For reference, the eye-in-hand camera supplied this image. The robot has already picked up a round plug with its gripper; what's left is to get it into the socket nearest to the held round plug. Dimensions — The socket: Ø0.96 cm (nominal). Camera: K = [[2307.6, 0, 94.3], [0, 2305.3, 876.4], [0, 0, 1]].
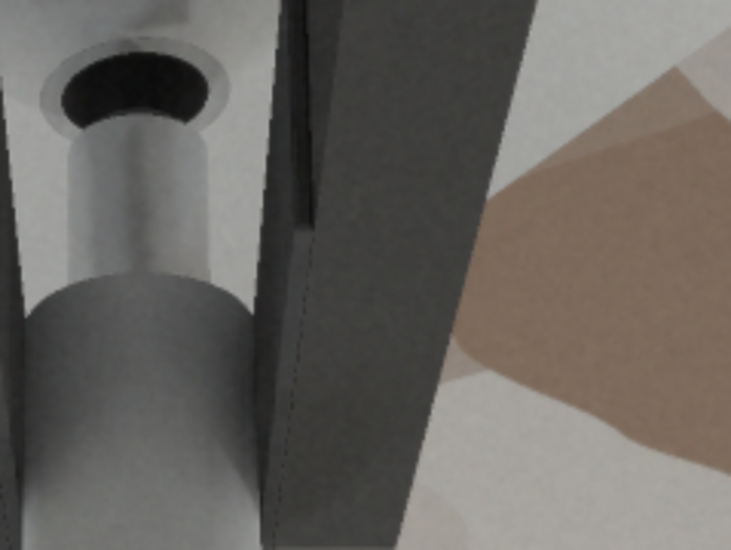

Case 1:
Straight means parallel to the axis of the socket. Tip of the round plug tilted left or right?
Right

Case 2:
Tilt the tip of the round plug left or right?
Left

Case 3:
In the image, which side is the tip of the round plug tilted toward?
Right
